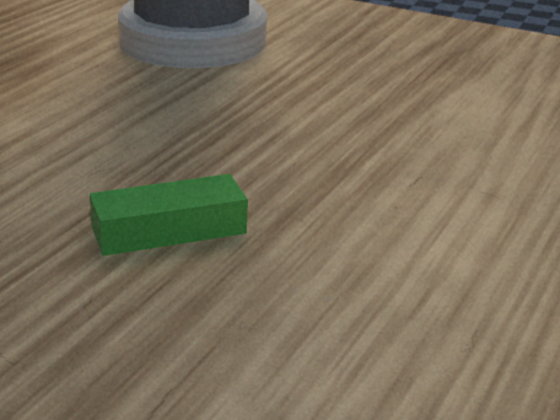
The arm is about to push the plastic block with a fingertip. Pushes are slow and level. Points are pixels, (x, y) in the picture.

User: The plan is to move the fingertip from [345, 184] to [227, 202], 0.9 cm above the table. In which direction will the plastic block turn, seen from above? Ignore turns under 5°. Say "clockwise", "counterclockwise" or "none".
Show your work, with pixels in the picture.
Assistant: In the picture, it goes mostly left.
The center of mass is at [168, 213].
The push's line passes through the center of mass.
Pushing left, through the center of mass, slides it with almost no turn.
Answer: none
